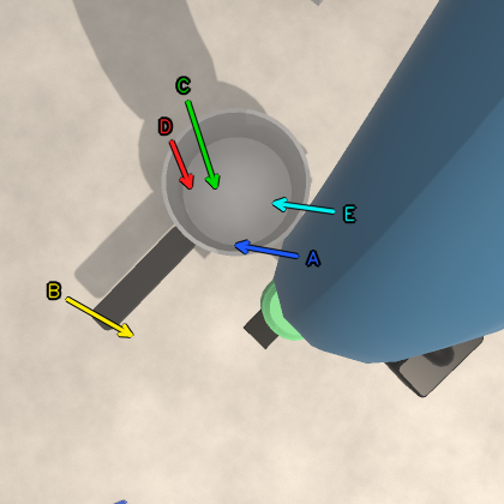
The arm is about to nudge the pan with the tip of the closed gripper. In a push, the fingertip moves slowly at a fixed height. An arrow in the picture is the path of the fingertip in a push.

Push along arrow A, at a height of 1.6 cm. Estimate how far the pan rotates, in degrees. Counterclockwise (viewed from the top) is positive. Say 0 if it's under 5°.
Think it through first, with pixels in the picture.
The push goes from (296, 256) to (237, 245).
In the picture, it goes mostly left.
The center of mass is at (231, 193).
The push's line passes below the center of mass.
Pushing left, below the center of mass, turns it clockwise.
Answer: -15
